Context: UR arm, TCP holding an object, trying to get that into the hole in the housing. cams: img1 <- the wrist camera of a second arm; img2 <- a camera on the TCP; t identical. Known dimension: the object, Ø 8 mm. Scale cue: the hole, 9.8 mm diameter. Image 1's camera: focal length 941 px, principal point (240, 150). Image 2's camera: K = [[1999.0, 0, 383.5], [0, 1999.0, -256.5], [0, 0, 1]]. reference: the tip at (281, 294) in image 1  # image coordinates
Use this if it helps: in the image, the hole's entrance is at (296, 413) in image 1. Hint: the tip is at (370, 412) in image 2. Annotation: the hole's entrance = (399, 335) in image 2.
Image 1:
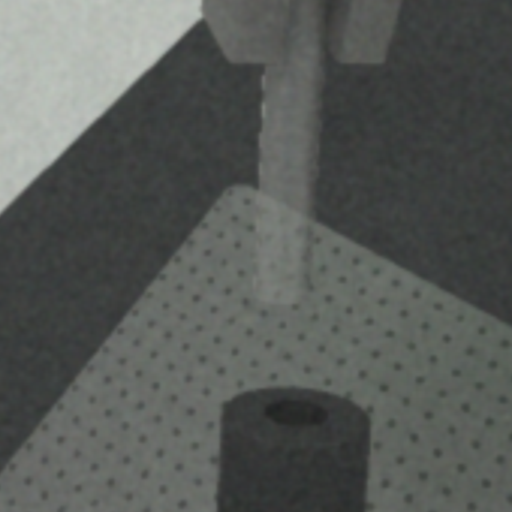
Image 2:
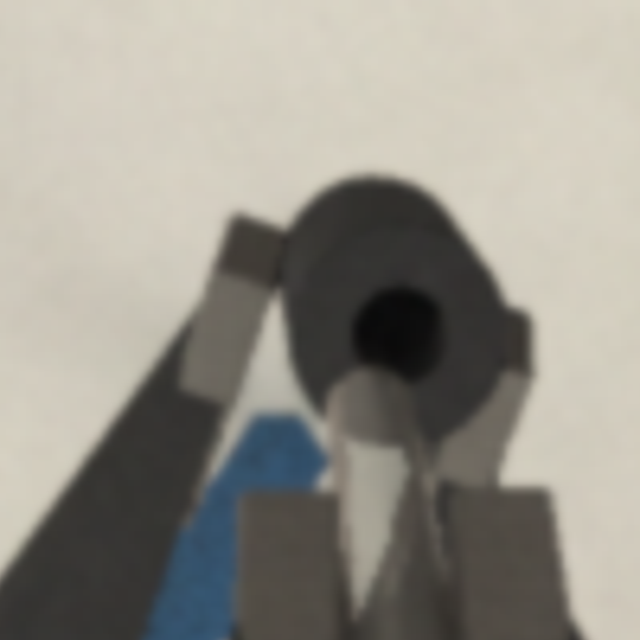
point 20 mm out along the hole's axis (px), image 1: (303, 280)
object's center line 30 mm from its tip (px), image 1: (293, 83)
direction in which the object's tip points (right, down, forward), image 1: [-0.05, 0.98, 0.21]
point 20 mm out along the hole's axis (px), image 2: (420, 386)
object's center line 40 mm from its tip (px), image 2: (395, 620)
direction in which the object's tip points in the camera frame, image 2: [-0.05, -0.03, 1.00]
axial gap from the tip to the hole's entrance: 18.8 mm
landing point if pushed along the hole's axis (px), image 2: (355, 361)
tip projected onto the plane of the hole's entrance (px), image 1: (274, 422)
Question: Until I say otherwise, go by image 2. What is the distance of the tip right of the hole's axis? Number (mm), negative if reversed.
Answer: -4.4
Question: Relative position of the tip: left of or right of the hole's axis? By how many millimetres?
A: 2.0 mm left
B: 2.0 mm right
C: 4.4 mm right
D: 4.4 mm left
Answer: D
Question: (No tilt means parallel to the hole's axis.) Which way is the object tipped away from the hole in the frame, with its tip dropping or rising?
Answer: rising
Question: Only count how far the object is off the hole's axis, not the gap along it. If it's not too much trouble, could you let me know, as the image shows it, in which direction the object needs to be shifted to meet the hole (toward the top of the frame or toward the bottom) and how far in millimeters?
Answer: Toward the top of the frame, 2.4 mm
